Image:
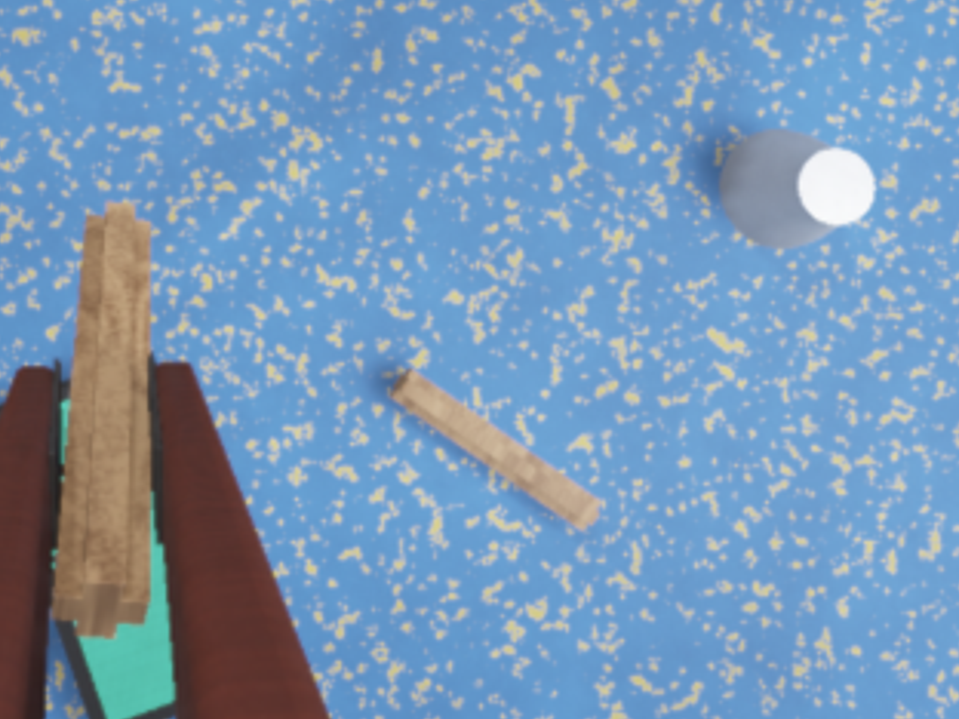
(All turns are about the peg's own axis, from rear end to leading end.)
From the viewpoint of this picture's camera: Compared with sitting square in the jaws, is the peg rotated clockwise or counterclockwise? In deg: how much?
clockwise, 7.1 degrees

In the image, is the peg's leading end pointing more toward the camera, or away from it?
away

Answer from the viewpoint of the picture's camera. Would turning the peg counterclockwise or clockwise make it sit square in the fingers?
counterclockwise
